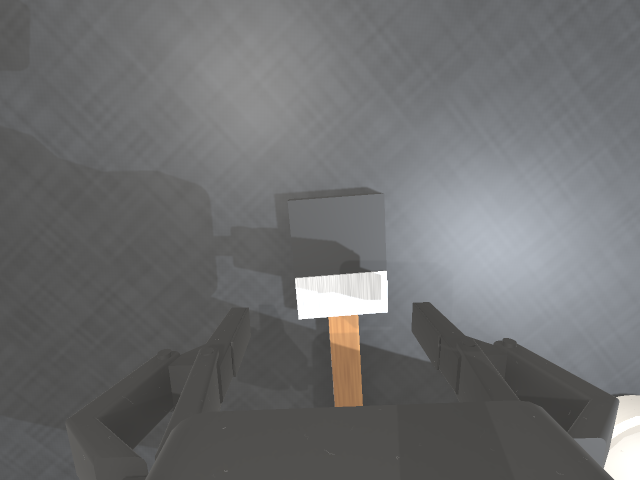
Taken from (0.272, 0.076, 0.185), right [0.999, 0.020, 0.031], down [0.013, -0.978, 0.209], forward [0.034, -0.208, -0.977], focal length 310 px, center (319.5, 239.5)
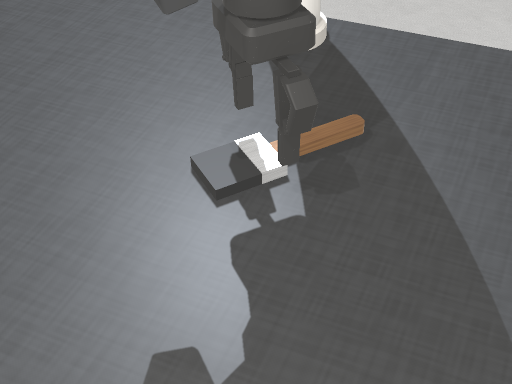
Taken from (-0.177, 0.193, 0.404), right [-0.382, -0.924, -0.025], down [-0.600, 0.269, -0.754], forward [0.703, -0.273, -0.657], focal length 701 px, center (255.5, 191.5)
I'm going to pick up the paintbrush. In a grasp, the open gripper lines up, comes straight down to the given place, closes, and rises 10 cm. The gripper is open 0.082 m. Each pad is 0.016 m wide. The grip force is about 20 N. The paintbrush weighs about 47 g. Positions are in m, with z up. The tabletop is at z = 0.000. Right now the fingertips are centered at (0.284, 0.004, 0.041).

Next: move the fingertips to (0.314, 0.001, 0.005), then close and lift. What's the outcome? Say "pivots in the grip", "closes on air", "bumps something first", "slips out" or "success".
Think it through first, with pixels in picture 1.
Open fingertips: (309, 299) and (440, 296)
Their height above the table: 0.005 m
Way in: a finger hits the paintbrush at (309, 317).
Answer: bumps something first

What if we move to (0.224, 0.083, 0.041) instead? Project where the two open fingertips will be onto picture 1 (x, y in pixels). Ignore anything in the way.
(111, 157) and (296, 154)

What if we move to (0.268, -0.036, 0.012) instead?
(234, 359) and (367, 355)
